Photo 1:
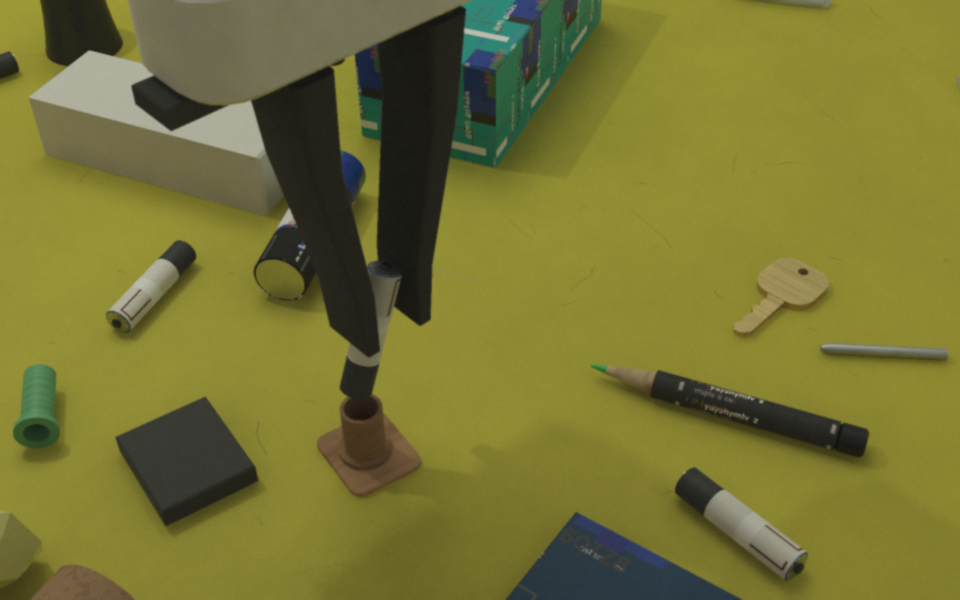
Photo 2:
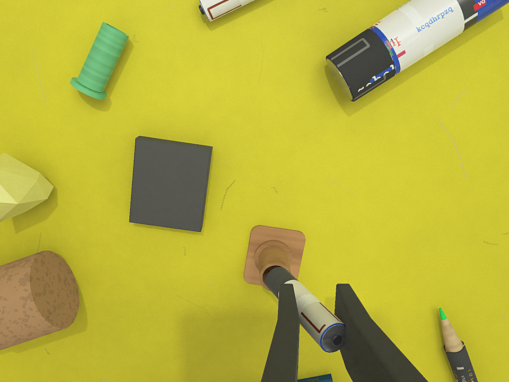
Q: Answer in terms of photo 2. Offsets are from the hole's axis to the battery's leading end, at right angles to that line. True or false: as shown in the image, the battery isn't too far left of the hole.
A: True
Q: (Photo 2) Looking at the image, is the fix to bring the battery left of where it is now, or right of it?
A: The fix is to bring it left.
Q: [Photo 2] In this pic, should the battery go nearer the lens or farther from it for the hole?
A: Farther
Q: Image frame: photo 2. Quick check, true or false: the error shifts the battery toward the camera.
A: True
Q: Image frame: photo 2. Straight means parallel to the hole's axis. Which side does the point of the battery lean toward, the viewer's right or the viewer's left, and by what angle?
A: The viewer's left, 20.8°
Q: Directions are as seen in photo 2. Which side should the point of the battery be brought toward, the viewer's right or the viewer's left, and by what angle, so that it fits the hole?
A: The viewer's right, 20.8°
